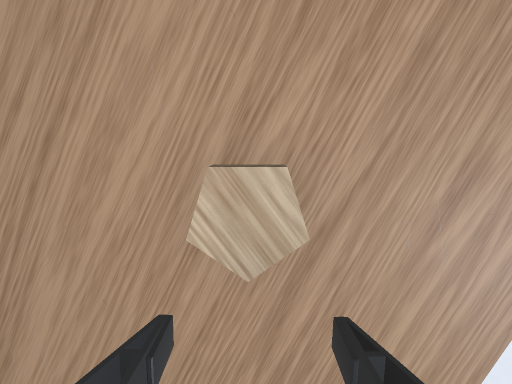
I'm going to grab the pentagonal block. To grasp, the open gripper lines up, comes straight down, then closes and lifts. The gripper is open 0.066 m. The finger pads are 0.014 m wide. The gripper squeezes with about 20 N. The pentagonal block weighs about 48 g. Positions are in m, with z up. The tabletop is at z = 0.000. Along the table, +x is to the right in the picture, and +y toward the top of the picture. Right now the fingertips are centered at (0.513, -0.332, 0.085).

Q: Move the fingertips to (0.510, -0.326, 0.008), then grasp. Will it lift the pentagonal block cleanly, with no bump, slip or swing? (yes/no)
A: no

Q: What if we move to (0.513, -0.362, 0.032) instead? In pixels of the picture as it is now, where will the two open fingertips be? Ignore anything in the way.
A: (199, 320) and (308, 321)

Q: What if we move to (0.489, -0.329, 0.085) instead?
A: (116, 324) and (275, 326)

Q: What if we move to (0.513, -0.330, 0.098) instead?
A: (164, 346) and (341, 348)

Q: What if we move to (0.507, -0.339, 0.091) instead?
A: (155, 356) and (320, 358)
